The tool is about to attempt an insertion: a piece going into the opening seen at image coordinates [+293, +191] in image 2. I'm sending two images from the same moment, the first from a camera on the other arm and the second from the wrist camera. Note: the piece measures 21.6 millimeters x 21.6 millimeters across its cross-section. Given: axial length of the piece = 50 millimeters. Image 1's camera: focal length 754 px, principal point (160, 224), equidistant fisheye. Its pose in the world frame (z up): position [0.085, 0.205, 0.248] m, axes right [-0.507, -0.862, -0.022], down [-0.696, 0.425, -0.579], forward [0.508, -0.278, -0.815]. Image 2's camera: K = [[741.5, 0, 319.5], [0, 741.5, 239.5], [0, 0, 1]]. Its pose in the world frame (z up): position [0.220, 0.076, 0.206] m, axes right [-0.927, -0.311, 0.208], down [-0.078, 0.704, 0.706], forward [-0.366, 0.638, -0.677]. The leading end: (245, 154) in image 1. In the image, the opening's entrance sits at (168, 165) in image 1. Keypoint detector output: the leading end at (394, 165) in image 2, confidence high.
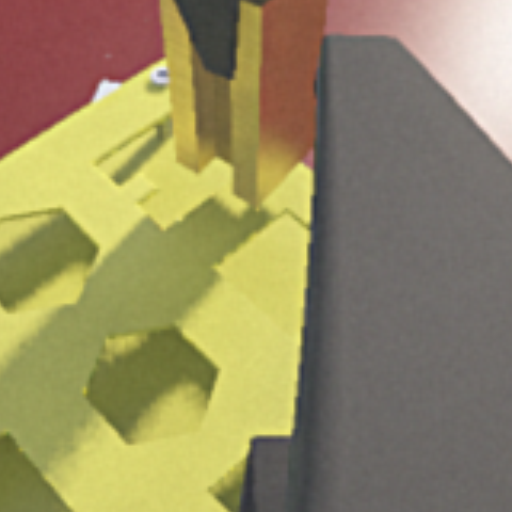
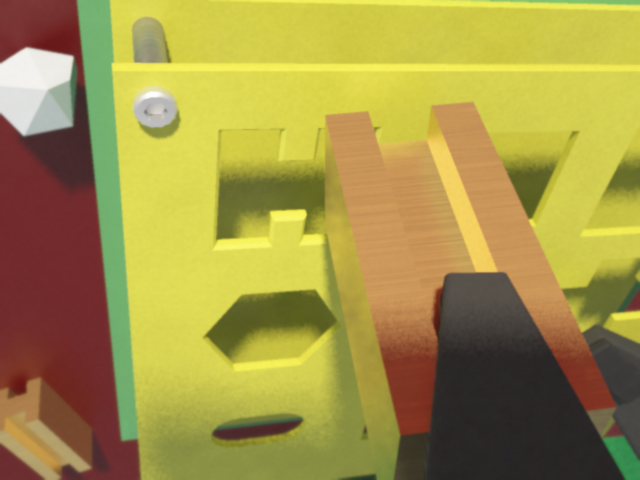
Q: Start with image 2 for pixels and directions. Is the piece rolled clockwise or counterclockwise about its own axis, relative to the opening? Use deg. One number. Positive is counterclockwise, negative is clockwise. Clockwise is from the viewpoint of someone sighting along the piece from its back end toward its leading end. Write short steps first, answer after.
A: Across its leading end, its midline runs from (324, 172) to (463, 159)
Matched to the opening, that would run from (325, 164) to (461, 166)
So it's rolled about 8° counterclockwise
Answer: 8

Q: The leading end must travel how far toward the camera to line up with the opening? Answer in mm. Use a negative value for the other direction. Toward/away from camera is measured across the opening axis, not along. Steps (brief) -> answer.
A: Image 2: leading end at (394, 165), opening at (293, 191)
Image 1: leading end at (245, 154), opening at (168, 165)
Let g be the gap along the axis, d the offset away from image 2's camera, and s the offset to the right in image 2
s ≈ 16.5 mm
In image 2 it looks 0.3 mm out along the axis: 0.69 g + 0.73 d - 0.07 s = 0.3
In image 1 it looks 2.0 mm out along the axis: 0.64 g - 0.69 d - 0.34 s = 2.0
Solving: g = 7.0 mm, d = -4.6 mm
Answer: -4.6
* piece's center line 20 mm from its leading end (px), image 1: (246, 86)
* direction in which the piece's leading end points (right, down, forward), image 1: [0.08, 0.61, 0.79]
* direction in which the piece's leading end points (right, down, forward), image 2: [-0.14, -0.72, 0.68]
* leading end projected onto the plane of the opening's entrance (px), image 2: (382, 137)
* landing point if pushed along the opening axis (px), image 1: (243, 174)
